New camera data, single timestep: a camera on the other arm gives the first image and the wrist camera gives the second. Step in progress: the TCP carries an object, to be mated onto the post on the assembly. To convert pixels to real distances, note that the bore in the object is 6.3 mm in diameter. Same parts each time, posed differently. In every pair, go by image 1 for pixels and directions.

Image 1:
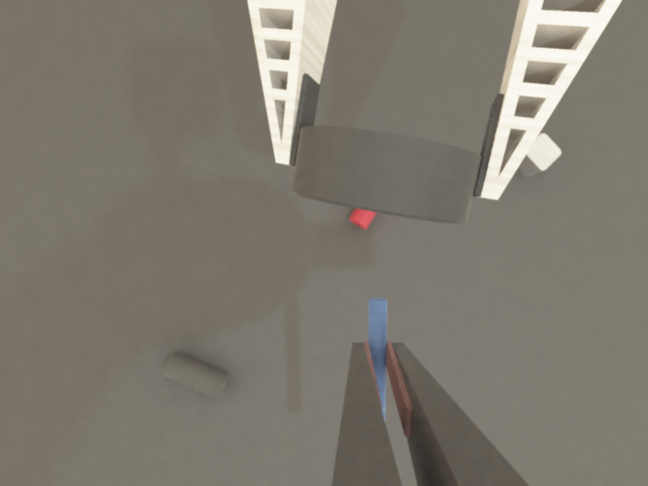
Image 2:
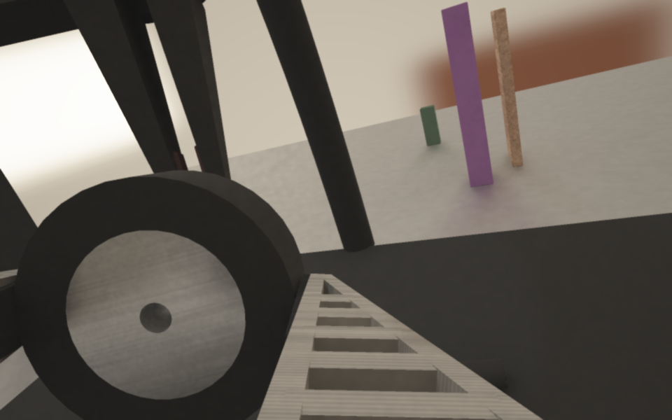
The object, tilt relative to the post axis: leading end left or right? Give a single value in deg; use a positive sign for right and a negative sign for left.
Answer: -10
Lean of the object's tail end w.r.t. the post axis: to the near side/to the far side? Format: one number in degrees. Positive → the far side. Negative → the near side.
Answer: -2
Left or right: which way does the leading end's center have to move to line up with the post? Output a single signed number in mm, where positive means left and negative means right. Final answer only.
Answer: -0.9
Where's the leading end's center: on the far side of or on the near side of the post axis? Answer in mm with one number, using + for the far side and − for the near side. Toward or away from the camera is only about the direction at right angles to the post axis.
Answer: 0.9
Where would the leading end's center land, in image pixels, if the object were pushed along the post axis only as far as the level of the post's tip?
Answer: (375, 298)

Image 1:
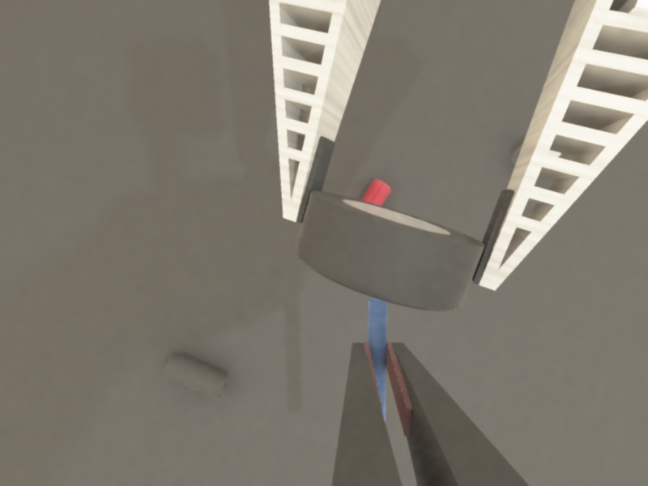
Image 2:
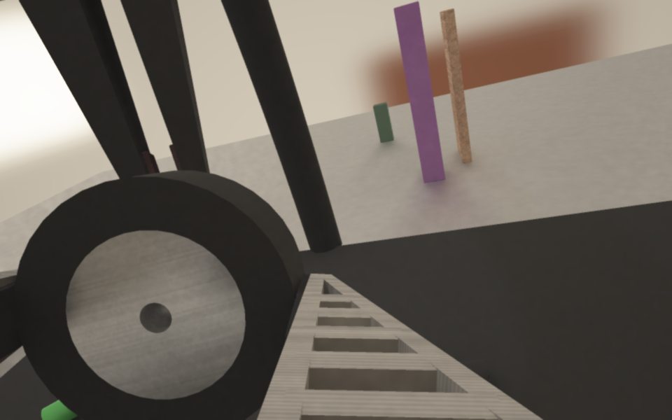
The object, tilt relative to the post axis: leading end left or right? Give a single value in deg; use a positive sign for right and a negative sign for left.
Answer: -17
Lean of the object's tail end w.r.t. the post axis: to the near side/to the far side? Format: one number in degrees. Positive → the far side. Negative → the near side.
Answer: -3
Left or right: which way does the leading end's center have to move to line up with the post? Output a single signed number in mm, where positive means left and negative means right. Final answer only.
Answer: -0.5
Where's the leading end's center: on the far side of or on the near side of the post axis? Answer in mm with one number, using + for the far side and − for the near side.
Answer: 1.0
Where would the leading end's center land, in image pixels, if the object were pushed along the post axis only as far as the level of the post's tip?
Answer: (376, 298)

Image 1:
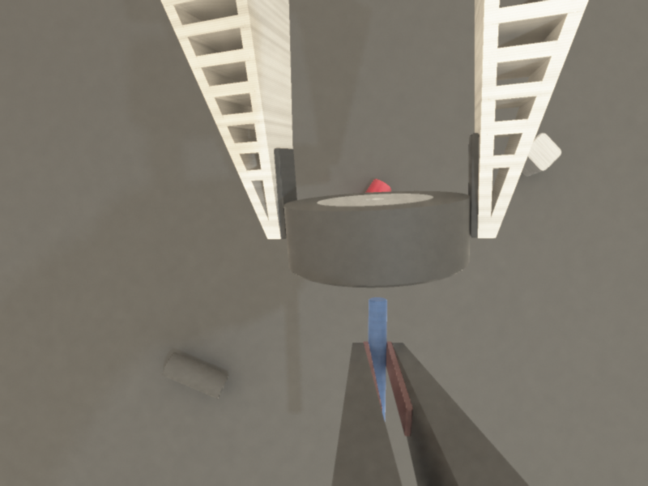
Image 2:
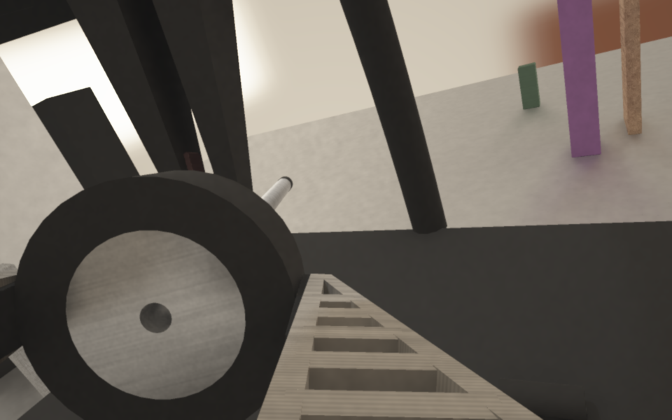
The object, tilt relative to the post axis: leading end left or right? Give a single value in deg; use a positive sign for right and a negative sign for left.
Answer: 3
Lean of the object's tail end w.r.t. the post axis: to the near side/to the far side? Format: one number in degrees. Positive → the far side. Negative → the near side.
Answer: -5
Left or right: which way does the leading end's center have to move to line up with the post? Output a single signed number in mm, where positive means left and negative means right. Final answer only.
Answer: -0.7
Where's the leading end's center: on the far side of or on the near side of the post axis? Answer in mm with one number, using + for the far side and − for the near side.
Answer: -2.1
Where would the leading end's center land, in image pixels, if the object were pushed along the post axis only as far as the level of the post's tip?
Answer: (375, 300)

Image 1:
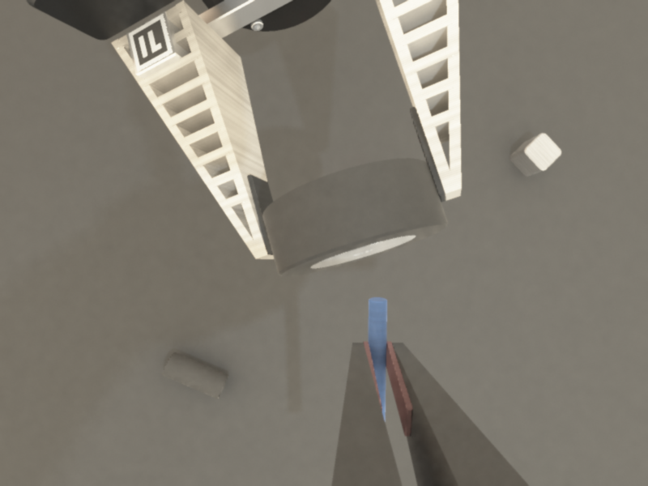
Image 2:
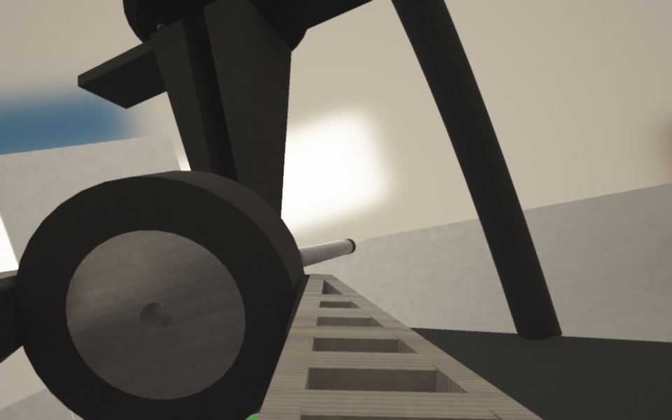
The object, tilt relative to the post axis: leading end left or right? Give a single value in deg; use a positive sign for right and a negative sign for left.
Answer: 18
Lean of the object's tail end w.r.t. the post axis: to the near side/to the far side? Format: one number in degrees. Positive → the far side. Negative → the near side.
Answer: 13
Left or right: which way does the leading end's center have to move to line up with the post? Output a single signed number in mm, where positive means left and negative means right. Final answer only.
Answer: -5.1
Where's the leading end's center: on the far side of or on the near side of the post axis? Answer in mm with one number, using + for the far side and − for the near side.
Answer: -0.8
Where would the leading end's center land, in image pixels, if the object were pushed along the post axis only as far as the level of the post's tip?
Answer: (362, 299)
